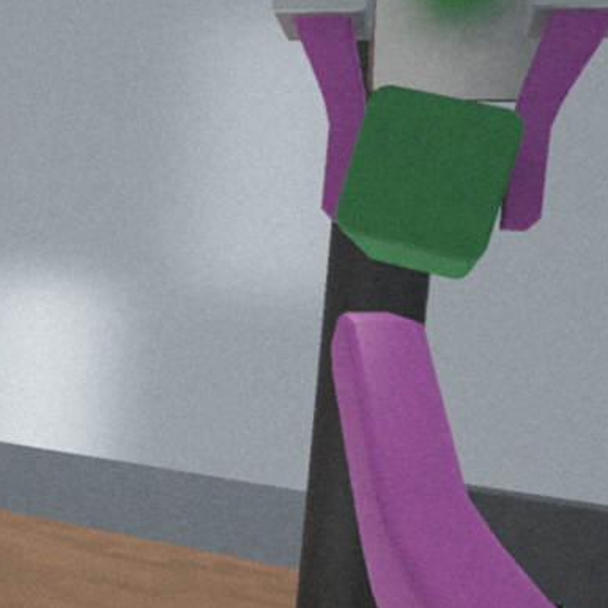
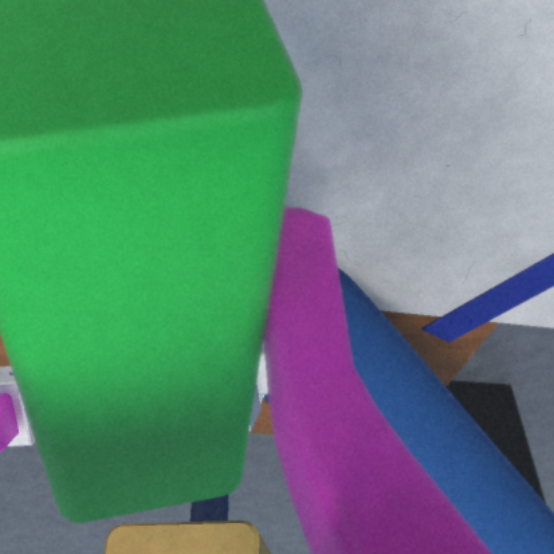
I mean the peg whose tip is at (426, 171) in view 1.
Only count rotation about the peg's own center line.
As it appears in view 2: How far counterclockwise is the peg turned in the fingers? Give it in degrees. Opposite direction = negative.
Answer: +11.0
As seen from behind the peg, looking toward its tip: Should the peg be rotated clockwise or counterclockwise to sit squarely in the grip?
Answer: Clockwise
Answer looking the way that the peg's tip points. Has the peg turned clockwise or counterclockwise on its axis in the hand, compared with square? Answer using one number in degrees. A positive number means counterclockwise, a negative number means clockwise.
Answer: +11.0
